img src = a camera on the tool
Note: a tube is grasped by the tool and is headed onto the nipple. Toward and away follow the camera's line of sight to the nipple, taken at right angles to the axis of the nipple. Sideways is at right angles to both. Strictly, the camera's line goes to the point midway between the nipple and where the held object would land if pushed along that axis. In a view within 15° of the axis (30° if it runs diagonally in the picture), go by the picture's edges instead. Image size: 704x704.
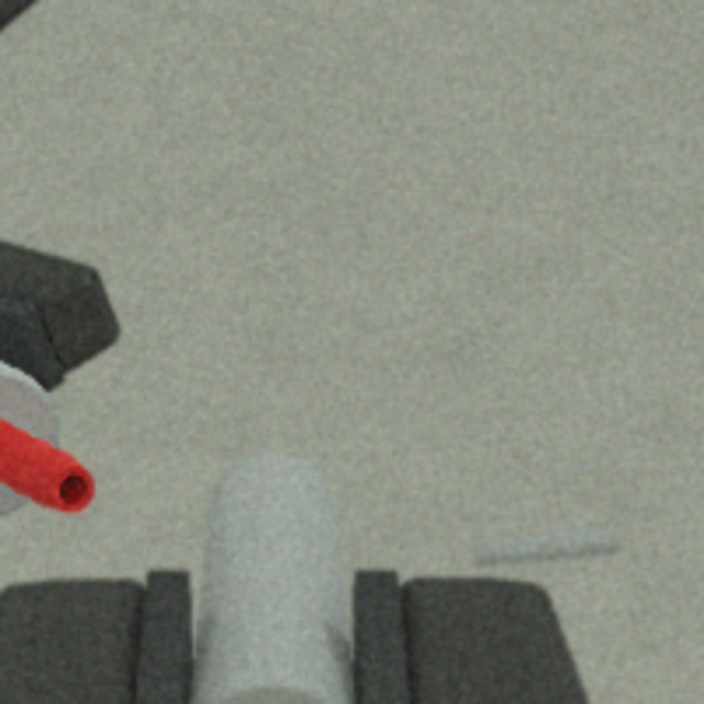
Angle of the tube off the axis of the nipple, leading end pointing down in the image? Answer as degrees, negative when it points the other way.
-16
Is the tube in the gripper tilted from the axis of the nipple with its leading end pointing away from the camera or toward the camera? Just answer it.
Away
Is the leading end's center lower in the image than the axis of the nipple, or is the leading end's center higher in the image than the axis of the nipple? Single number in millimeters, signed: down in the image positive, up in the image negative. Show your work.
Leading end at (271, 513), nipple at (73, 489)
Gap along the axis ≈ 24.0 mm
Pushed straight on, it lands at (97, 429)
Its miss has a component of 64.4 px up in the image
Scale that way ≈ 14.6 px/mm
Offset = 64.4 / 14.6 = 4.4 mm
Final answer: -4.4
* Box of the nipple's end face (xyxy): [51, 466, 95, 513]
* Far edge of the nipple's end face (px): (92, 499)
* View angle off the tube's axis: 16 degrees
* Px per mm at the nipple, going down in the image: 14.6
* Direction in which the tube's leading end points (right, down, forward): [0.03, -0.35, 0.94]
